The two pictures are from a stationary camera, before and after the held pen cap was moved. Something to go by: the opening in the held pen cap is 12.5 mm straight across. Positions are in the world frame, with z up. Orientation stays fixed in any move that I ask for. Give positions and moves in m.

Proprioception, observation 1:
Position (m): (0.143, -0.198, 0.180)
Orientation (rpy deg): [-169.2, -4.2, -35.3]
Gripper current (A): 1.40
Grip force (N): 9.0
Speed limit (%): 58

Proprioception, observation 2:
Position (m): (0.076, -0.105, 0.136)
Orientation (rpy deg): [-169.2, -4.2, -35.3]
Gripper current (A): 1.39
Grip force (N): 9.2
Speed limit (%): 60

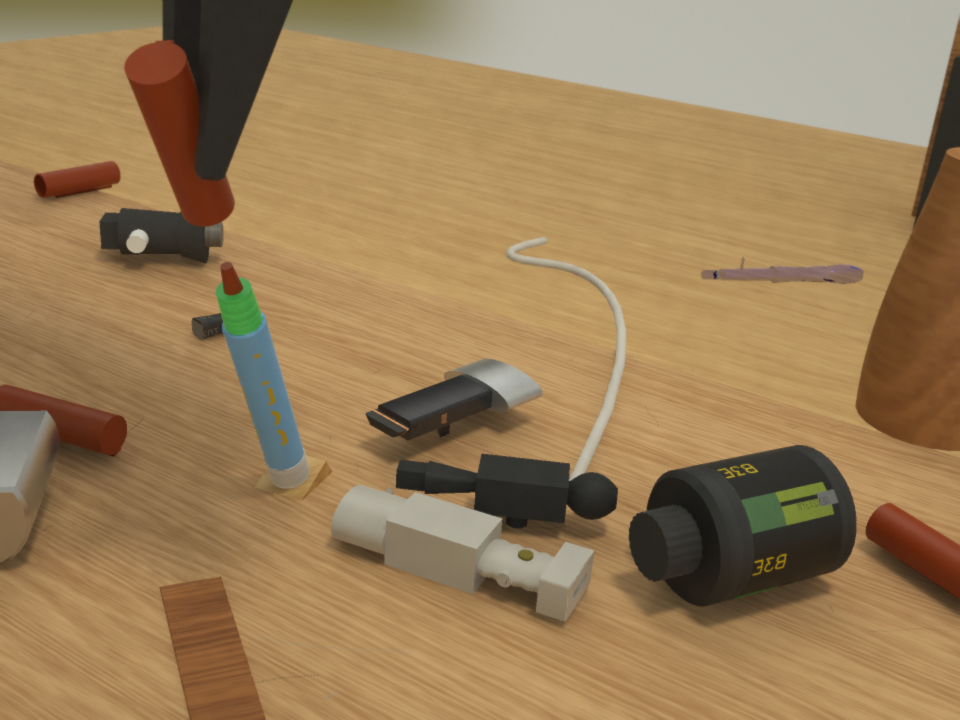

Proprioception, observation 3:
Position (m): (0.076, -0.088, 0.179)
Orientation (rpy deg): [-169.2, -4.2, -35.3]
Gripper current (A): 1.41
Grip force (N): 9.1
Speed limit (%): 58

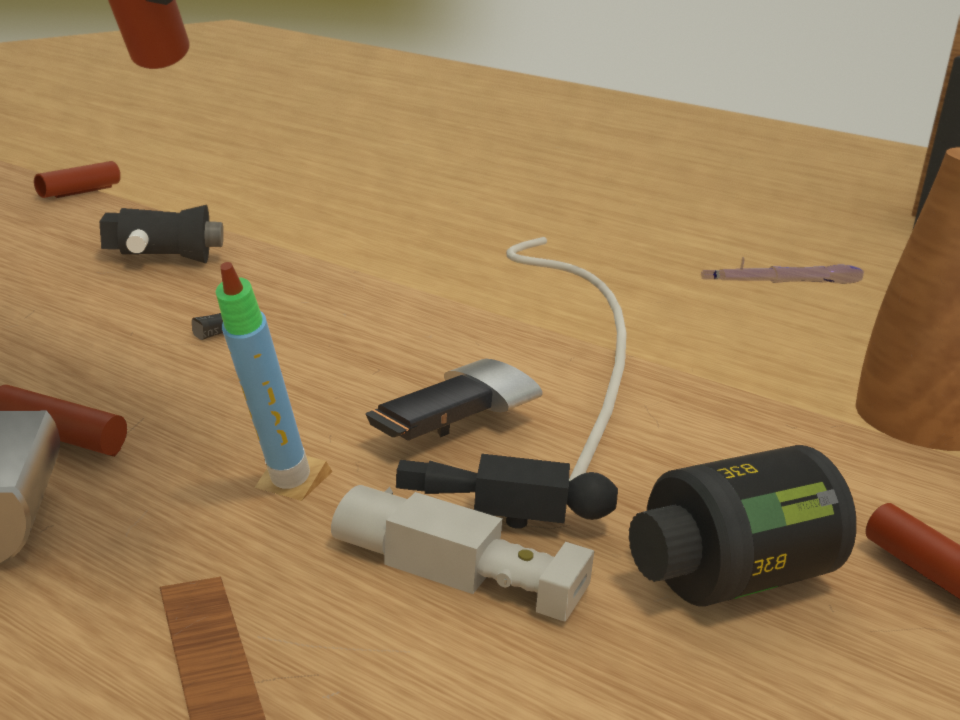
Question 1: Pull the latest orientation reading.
[-169.2, -4.2, -35.3]

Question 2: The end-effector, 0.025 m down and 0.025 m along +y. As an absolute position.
(0.076, -0.063, 0.154)

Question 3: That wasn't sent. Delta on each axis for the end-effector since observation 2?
(0.000, 0.017, 0.043)
